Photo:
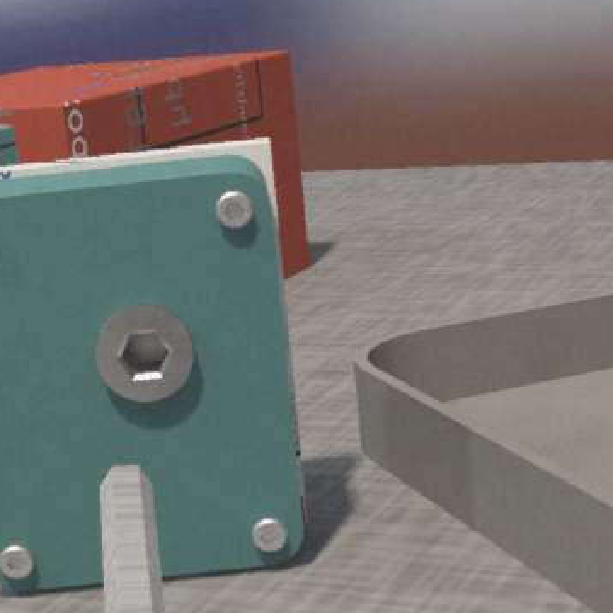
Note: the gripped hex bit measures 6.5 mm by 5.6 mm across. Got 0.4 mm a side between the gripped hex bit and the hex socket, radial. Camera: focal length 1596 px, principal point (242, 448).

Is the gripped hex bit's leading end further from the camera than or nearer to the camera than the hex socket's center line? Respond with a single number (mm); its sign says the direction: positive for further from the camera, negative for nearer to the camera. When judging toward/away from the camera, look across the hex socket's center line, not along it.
5.8
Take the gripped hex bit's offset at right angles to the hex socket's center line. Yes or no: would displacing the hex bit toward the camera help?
Yes
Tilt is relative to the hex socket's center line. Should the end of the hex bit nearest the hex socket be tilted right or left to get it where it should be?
right
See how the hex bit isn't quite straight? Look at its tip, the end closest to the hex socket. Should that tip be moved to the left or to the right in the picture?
Right
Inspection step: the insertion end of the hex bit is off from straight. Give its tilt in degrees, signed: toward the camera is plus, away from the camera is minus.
5°
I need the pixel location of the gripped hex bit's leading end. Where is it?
(125, 484)
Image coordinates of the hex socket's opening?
(144, 354)
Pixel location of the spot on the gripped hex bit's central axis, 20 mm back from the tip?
(131, 556)
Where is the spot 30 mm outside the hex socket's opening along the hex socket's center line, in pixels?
(135, 409)
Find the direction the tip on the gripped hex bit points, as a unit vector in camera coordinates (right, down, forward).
[-0.10, -0.40, 0.91]
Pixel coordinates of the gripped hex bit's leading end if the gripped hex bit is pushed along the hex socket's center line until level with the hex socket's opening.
(140, 391)
